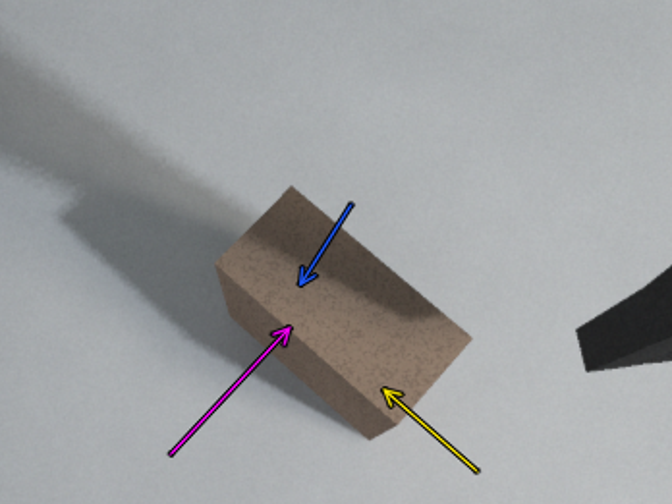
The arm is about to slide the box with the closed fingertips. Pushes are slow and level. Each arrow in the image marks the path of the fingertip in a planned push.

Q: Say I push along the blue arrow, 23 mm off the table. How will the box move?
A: It slides, and turns counterclockwise by about 30° (seen from above).
